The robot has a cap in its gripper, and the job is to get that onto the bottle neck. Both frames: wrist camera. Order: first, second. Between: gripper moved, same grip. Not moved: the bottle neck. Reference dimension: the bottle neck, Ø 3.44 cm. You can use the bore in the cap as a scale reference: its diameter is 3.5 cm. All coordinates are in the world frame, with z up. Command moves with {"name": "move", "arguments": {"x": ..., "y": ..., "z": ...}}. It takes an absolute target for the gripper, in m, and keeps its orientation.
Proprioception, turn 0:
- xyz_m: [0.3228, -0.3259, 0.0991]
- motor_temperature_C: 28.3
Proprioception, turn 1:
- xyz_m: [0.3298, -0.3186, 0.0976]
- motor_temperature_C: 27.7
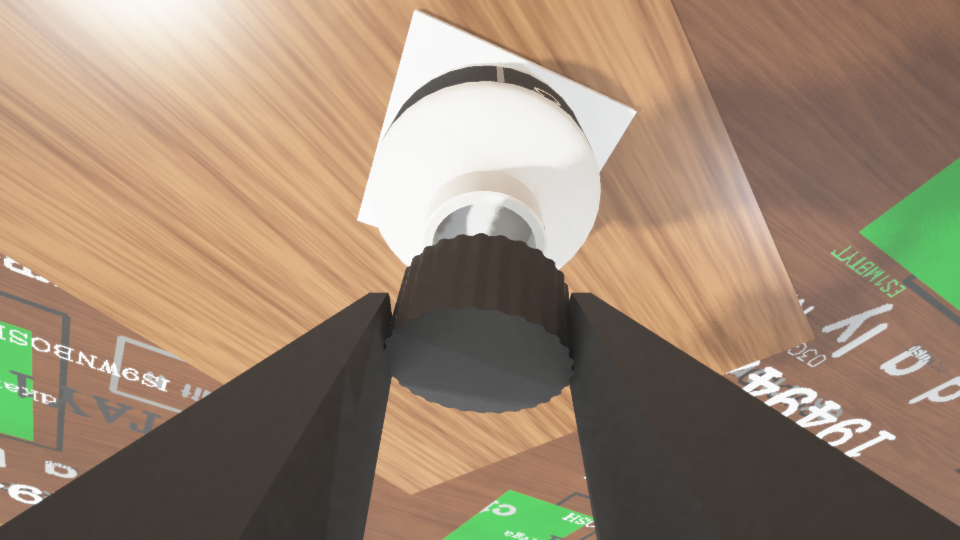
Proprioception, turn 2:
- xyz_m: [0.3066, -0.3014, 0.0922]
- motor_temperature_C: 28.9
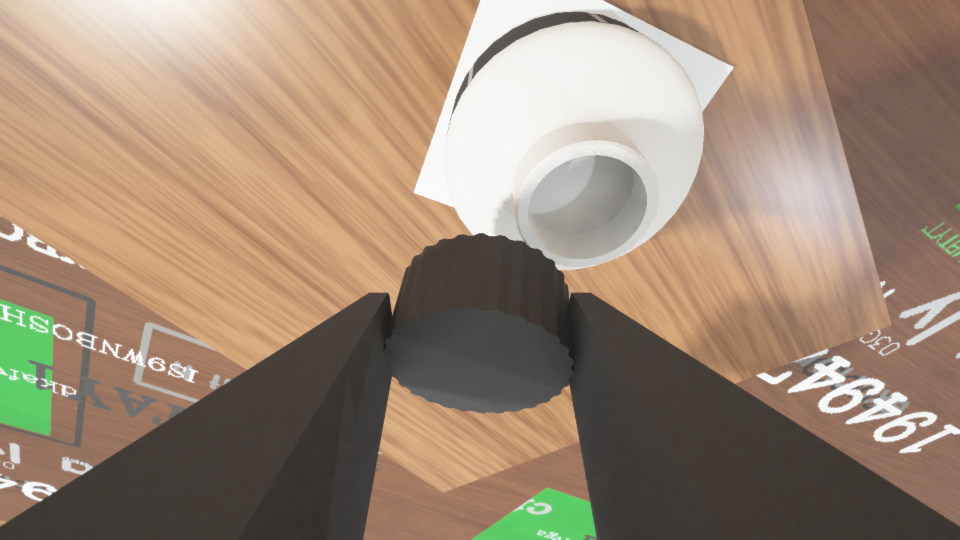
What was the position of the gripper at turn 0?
[0.3228, -0.3259, 0.0991]
